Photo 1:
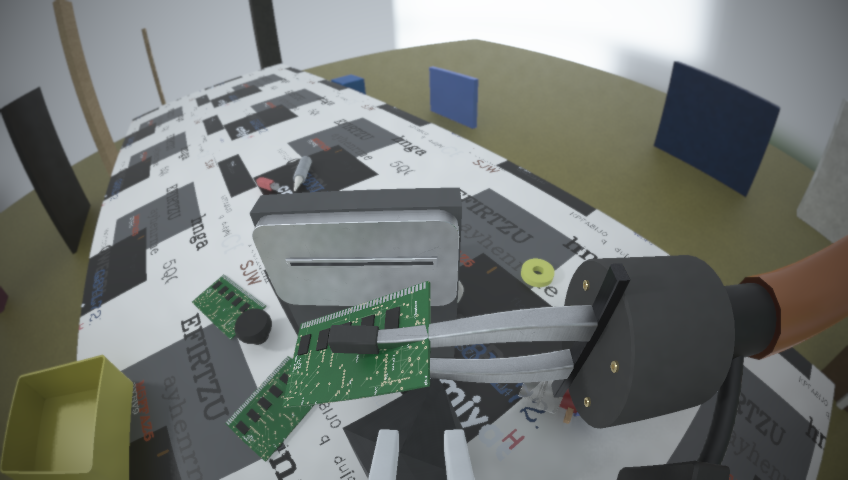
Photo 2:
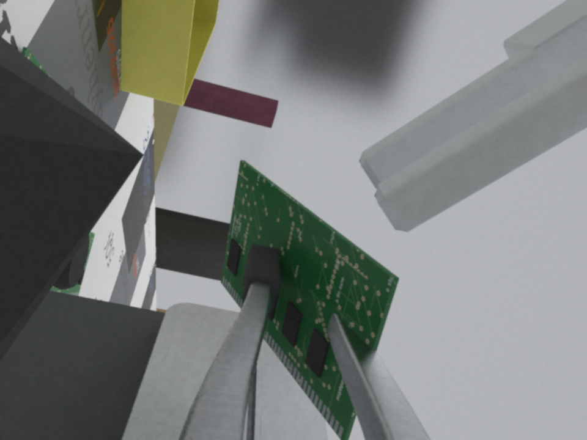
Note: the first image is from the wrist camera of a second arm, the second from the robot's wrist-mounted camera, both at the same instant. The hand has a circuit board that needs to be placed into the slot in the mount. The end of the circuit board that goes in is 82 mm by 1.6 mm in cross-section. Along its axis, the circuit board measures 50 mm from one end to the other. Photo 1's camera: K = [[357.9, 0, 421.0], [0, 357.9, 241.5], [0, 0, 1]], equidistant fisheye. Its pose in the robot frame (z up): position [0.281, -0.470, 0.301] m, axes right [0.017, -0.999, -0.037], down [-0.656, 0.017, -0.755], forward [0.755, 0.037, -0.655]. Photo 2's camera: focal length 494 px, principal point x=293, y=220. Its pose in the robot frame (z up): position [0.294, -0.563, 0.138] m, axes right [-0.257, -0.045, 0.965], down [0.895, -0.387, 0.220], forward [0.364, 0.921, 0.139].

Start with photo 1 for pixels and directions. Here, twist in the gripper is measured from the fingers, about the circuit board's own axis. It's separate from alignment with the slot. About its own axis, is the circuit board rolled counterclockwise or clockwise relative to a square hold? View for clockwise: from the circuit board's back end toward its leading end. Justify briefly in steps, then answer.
Across its leading end, its midline runs from x=304, y=323 to x=425, y=282
Square in the fingers, that would run from x=286, y=304 to x=436, y=305
So it's rolled about 28° counterclockwise
So: Counterclockwise
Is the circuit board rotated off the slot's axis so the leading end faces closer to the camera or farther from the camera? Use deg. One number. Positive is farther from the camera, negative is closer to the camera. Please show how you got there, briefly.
If it were straight, the circuit board would be seen about 52° from end-on
It's seen about 56° from end-on
Its back end leans 56 - 52 = 4° farther from the camera, so its leading end points closer to the camera
So: -4
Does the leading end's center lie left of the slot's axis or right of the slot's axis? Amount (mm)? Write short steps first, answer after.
Leading end at x=357, y=305, slot at x=358, y=264
Gap along the axis ≈ 29.9 mm
Pushed straight in, it lands at x=365, y=264
Its miss has a component of 6.4 px right
Scale that way ≈ 1.78 px/mm
Offset = 6.4 / 1.78 = 3.6 mm
So: Right, 3.6 mm
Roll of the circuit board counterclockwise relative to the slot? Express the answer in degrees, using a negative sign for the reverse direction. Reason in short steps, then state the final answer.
Across its leading end, its midline runs from x=304, y=323 to x=425, y=282
Matched to the slot, that would run from x=286, y=304 to x=436, y=305
So it's rolled about 28° counterclockwise
So: +28
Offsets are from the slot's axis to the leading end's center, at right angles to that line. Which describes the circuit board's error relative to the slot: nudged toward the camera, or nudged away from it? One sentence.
It's nudged toward the camera.
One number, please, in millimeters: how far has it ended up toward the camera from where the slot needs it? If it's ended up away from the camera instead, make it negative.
+1.1 mm
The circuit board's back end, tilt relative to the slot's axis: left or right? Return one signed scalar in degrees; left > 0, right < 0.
-1
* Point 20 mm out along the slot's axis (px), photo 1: x=353, y=290
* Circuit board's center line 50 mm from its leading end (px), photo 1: x=344, y=400
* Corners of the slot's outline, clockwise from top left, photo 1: x=291, y=262, x=431, y=261, x=431, y=264, x=292, y=265
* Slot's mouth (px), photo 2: x=251, y=408
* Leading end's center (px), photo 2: x=272, y=347
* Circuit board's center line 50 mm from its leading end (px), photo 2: x=302, y=206
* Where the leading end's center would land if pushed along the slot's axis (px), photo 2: x=251, y=416
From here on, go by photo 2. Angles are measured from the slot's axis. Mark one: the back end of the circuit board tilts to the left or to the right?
left
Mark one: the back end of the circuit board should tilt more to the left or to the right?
right
